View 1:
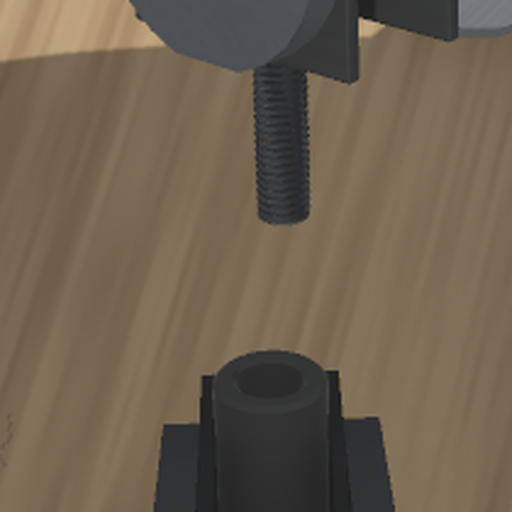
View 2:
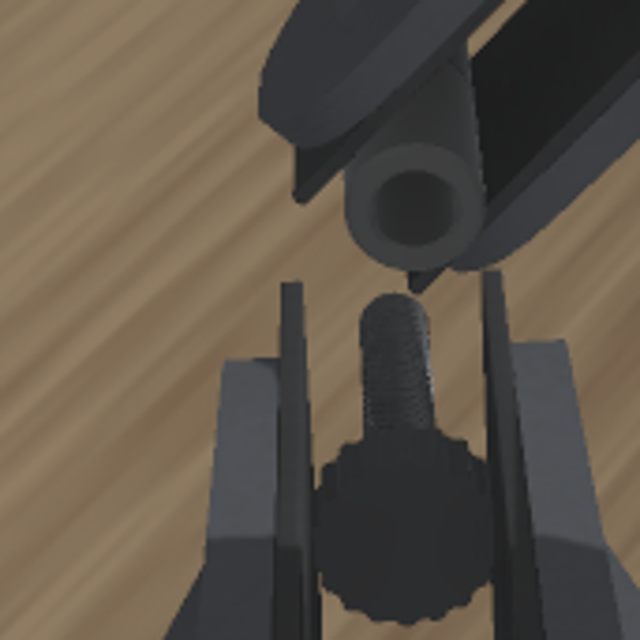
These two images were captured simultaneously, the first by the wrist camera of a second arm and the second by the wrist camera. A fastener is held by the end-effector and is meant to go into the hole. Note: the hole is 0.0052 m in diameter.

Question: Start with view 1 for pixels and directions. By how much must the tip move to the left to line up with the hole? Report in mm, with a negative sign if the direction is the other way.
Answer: 1.3

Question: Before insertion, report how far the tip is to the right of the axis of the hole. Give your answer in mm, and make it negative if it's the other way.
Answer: 1.3

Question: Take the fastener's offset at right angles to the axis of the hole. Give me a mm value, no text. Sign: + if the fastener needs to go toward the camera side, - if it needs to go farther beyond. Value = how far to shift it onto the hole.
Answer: 1.0
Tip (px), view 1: (283, 214)
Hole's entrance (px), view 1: (270, 377)
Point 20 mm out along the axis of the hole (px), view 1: (263, 131)
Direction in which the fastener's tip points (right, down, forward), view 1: [0.02, 0.94, 0.33]
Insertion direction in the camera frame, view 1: [0.02, 0.95, 0.32]
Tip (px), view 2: (393, 321)
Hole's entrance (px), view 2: (415, 211)
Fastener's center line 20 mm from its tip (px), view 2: (406, 532)
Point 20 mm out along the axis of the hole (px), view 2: (426, 391)
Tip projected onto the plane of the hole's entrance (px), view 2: (388, 209)
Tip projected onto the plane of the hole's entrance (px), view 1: (287, 369)

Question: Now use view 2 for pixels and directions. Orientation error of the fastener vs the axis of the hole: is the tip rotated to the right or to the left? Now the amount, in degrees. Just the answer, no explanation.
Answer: 0 degrees

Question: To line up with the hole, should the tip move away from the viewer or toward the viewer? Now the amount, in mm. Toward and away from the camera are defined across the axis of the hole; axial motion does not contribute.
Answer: Away, 0.2 mm

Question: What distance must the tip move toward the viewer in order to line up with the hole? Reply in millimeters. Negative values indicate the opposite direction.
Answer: -0.2
